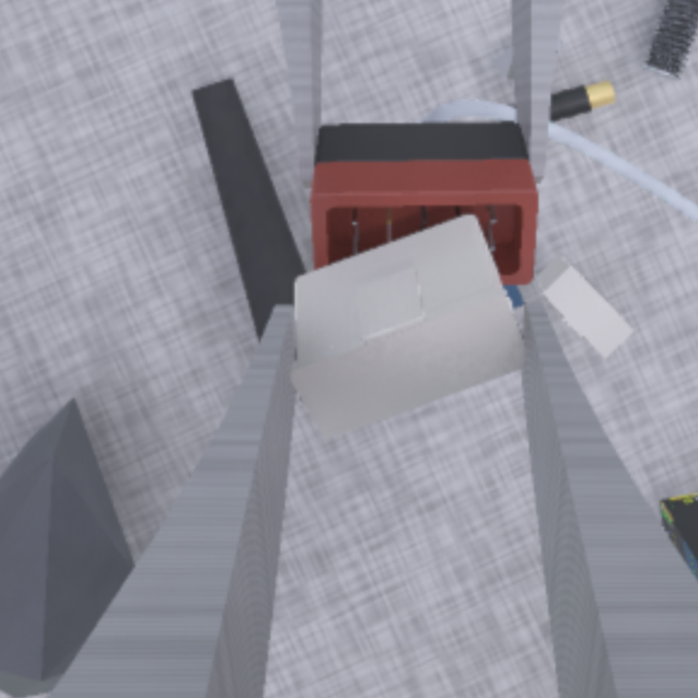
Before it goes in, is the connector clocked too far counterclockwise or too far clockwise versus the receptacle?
counterclockwise
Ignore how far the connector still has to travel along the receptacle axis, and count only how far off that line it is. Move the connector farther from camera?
No
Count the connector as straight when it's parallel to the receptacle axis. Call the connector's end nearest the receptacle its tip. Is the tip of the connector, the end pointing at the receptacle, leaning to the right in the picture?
No
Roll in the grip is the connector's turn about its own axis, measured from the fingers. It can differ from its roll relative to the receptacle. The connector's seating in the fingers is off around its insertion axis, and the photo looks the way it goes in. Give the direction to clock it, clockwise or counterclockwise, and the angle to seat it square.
clockwise, 20°
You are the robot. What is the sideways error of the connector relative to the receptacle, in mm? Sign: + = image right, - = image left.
-4.9 mm
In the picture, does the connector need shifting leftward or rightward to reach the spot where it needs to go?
It needs shifting rightward.
